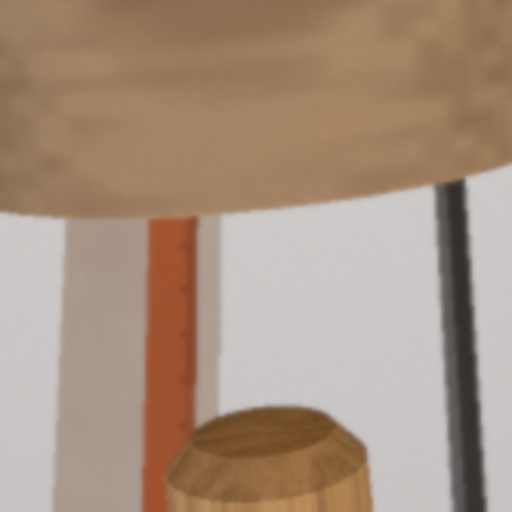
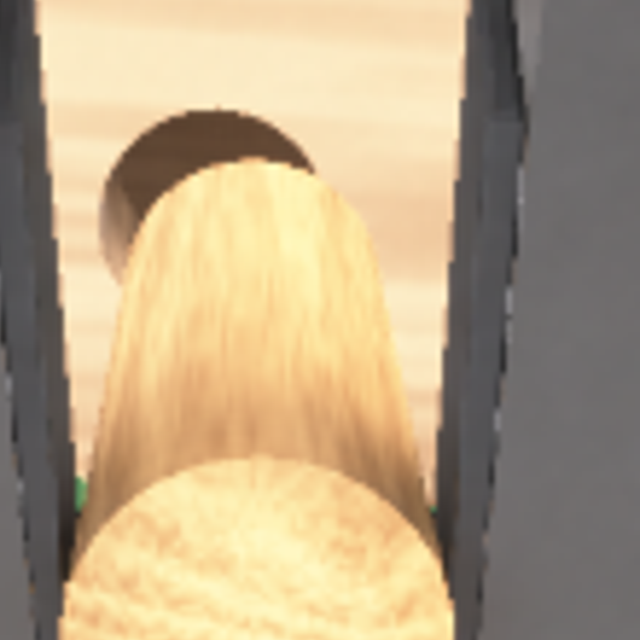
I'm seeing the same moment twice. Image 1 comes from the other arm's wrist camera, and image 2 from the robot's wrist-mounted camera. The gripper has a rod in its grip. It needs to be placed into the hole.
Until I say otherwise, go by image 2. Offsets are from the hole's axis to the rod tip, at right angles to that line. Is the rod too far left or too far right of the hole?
right

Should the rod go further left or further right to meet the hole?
left

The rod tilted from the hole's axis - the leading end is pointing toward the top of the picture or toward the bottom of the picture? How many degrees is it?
Down, 0.2°

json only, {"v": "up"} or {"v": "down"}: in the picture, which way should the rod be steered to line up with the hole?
{"v": "down"}

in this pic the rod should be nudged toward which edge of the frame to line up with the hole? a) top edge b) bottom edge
b
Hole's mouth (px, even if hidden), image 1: (205, 154)
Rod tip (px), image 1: (263, 430)
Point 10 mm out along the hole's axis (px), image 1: (219, 298)
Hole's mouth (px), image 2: (213, 223)
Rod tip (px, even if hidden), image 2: (252, 278)
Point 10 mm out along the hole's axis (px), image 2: (211, 260)
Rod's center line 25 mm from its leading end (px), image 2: (254, 400)
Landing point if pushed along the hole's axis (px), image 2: (252, 209)
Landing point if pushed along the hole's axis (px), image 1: (236, 153)
